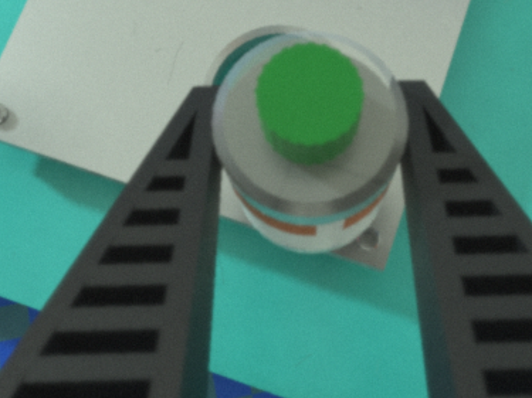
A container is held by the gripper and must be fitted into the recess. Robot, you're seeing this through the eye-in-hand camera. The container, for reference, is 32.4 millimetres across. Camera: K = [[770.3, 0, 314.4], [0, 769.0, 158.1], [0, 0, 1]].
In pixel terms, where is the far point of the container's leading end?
(305, 122)
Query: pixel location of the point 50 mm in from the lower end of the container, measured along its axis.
(309, 113)
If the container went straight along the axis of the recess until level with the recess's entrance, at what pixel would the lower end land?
(311, 188)
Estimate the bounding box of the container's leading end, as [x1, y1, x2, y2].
[247, 122, 374, 245]
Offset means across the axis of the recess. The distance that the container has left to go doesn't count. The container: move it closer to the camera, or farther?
Farther
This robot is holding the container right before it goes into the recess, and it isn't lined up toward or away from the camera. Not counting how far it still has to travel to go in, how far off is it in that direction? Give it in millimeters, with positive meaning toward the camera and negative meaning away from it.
+23.2 mm
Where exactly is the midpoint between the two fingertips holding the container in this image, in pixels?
(309, 102)
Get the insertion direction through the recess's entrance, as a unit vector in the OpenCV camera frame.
[0.00, 0.25, 0.97]
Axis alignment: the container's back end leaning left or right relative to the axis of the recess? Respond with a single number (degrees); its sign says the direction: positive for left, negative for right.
0
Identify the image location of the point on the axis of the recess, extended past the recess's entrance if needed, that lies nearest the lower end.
(278, 86)
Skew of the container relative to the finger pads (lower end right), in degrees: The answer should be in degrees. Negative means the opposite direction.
0
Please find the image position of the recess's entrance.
(279, 96)
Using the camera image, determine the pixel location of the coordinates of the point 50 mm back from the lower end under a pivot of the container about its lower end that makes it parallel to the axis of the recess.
(309, 114)
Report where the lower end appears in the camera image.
(311, 182)
